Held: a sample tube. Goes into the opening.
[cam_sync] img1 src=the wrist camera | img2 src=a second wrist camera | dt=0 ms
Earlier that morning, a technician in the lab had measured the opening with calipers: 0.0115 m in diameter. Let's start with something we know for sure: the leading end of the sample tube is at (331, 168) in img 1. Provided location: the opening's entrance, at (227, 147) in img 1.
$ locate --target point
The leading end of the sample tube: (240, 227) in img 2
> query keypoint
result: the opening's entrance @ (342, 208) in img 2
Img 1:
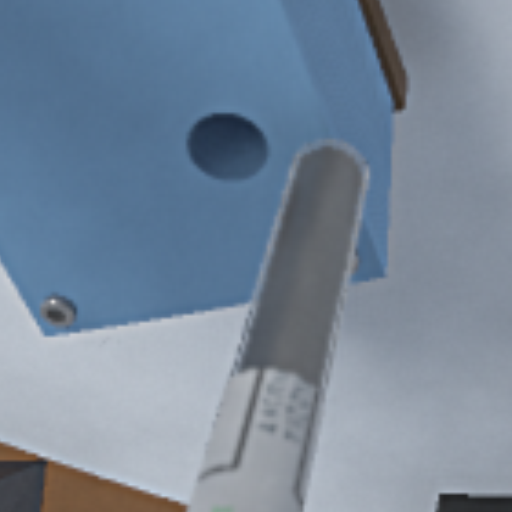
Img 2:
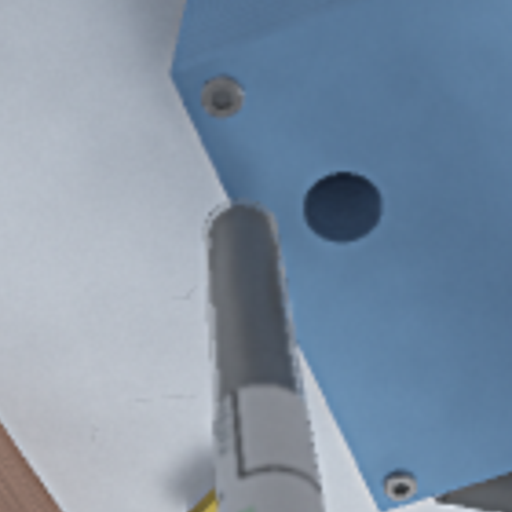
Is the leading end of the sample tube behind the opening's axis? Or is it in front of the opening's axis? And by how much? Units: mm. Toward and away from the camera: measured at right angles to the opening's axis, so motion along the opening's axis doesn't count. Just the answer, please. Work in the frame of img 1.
2.7 mm in front

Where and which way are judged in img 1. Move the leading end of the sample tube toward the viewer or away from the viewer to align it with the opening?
away

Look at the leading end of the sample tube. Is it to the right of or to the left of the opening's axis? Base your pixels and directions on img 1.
right

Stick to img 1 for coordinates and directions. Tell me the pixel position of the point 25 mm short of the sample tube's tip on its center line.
(302, 287)

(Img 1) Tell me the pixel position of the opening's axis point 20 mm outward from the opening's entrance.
(203, 236)

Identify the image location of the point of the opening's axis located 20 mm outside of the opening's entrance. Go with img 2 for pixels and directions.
(352, 280)

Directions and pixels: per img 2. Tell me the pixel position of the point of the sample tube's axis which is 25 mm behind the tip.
(250, 326)

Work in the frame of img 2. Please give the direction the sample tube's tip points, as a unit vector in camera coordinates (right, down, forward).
[-0.14, -0.58, 0.80]

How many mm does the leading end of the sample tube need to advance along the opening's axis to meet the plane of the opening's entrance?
3.9 mm

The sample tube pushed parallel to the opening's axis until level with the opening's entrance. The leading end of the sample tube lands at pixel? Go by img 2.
(240, 214)

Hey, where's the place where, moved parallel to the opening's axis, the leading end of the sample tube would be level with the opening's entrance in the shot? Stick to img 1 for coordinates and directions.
(333, 152)

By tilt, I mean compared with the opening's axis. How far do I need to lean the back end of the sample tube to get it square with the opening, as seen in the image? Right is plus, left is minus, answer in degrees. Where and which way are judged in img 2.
-4°

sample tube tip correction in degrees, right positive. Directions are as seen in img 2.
4

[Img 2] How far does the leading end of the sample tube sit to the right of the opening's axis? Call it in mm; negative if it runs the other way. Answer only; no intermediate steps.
-14.7

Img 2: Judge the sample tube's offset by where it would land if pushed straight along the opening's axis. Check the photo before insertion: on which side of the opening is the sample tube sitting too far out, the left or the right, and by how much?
The left, 14.7 mm
